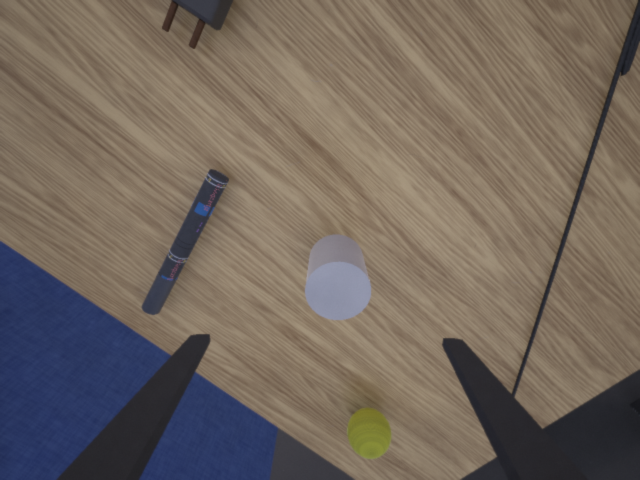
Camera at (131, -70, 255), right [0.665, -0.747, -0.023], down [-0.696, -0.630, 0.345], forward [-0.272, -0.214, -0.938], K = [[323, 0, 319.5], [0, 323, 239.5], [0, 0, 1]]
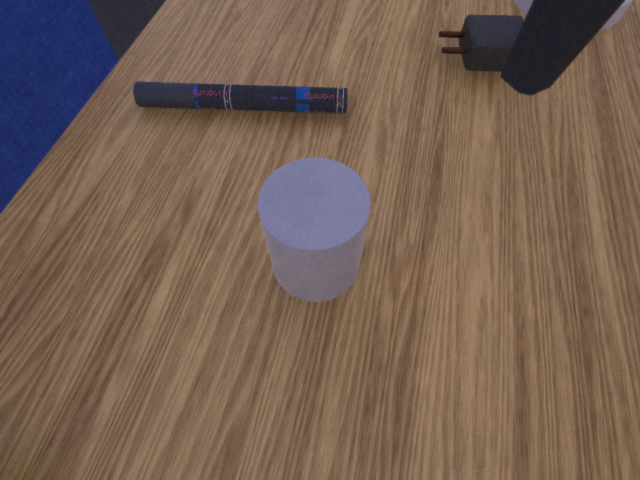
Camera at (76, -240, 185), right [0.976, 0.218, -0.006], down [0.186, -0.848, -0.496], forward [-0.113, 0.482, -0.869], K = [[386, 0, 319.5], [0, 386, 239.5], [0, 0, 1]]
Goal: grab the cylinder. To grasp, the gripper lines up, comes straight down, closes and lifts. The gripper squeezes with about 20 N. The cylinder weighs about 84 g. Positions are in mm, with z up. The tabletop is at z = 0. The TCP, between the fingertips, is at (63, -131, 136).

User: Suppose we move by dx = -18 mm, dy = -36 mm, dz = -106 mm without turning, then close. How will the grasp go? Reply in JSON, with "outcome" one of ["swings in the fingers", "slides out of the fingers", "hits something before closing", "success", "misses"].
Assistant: {"outcome": "slides out of the fingers"}

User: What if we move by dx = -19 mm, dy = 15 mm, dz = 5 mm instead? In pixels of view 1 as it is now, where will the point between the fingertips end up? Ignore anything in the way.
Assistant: (270, 353)

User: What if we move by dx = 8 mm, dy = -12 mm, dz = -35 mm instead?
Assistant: (351, 301)

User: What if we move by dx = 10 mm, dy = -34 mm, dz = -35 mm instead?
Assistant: (383, 323)

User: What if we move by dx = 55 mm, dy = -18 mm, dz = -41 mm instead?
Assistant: (421, 246)

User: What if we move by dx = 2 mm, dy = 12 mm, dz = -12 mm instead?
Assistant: (309, 305)

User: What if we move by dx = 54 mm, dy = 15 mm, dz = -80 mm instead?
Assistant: (366, 190)

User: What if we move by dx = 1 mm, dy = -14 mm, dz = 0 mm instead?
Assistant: (350, 356)

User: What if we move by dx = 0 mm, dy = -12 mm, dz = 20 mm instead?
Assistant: (348, 389)
